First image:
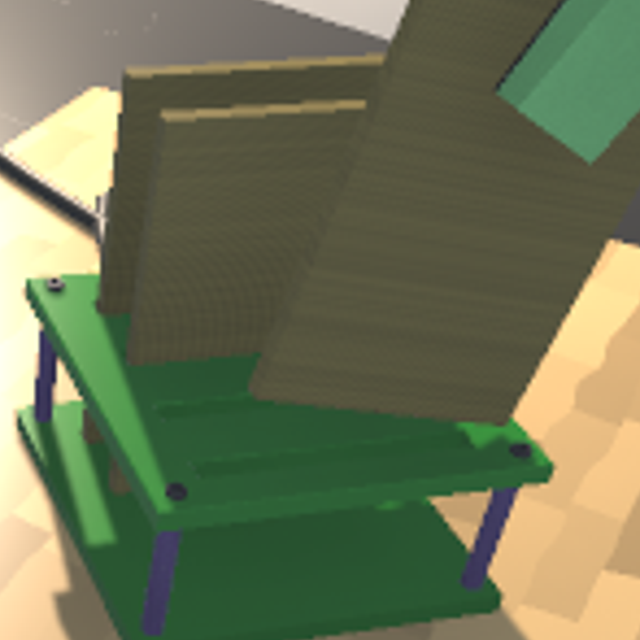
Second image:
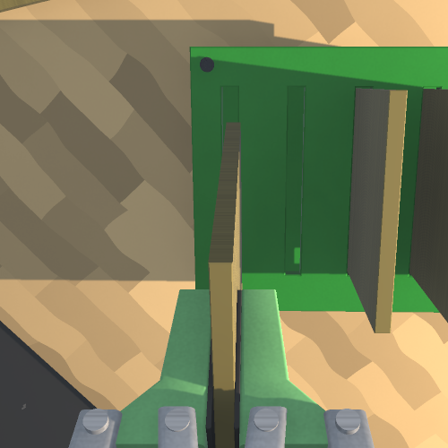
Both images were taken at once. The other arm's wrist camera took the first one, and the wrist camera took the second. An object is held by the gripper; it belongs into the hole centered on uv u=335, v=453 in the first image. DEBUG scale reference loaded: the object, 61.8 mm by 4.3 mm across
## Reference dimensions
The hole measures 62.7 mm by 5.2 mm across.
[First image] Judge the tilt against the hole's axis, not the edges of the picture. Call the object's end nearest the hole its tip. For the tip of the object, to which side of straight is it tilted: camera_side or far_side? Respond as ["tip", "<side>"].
["tip", "camera_side"]
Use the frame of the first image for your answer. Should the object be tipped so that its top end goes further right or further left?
left
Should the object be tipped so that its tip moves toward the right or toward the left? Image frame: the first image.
Its tip should move toward the right.
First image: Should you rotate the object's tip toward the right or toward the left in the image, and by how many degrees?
Toward the right, 9.8°
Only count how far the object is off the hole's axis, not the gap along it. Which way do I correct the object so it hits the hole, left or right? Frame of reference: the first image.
left
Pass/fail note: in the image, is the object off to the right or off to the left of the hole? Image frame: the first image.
Off to the right
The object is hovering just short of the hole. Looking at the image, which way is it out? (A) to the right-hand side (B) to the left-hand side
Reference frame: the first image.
A
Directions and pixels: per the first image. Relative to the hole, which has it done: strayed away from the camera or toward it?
away
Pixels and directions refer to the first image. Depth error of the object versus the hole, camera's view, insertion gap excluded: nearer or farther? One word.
farther
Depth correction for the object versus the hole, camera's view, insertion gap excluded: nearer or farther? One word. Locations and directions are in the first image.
nearer
